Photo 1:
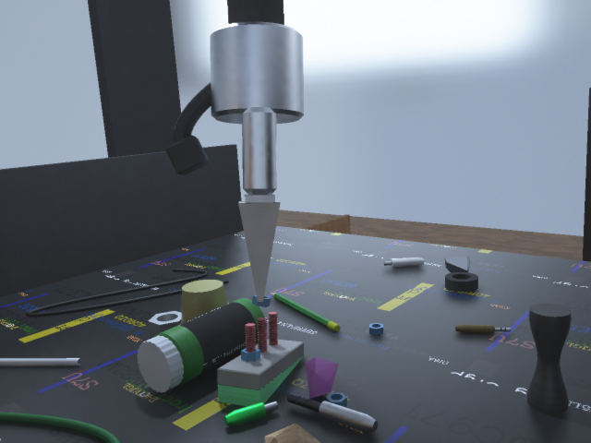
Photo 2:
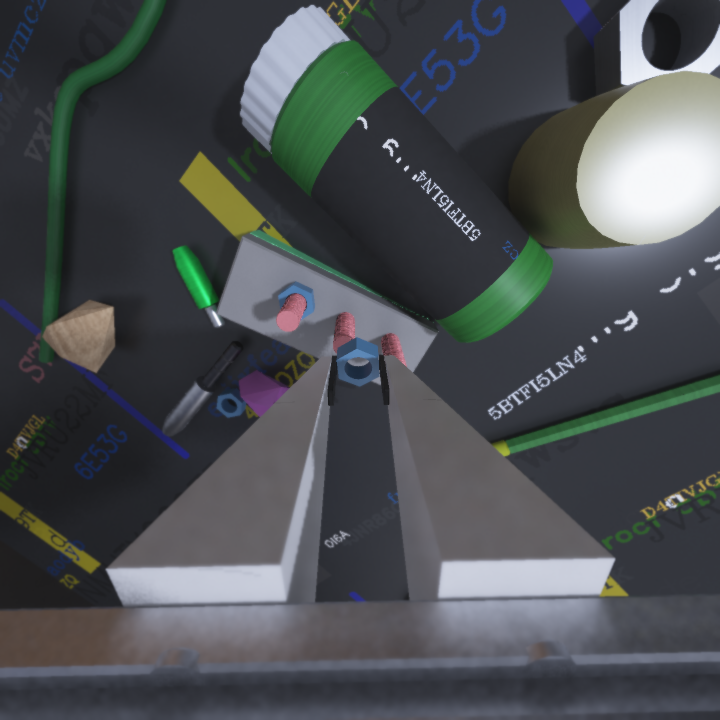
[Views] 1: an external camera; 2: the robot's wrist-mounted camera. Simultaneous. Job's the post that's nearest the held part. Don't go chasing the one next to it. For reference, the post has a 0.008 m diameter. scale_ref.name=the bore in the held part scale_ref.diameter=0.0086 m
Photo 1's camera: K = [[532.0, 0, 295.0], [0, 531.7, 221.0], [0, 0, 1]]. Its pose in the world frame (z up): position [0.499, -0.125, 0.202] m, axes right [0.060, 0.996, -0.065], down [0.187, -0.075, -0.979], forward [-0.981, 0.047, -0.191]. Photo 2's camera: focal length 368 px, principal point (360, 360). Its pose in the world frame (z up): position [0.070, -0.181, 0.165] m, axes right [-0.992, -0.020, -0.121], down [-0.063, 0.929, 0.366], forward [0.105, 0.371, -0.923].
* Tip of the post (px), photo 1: (262, 318)
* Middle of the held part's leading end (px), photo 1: (260, 304)
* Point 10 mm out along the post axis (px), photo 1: (262, 306)
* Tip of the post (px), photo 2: (343, 346)
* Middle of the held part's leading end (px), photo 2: (358, 355)
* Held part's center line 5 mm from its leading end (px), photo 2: (358, 364)
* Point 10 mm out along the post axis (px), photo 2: (342, 358)
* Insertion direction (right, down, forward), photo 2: [-0.01, -0.43, 0.90]
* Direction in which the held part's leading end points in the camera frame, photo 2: [-0.01, -0.59, 0.81]
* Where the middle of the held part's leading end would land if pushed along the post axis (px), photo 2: (358, 343)
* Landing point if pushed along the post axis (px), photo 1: (260, 317)
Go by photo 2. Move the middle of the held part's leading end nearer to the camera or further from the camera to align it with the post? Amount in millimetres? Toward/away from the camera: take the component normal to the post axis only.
Further, 1.2 mm
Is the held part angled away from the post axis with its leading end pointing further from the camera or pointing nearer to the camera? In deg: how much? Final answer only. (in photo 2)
Nearer, 11°
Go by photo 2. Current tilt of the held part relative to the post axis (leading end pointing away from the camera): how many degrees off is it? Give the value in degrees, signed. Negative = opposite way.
-11
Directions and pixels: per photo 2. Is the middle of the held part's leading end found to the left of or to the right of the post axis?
Right
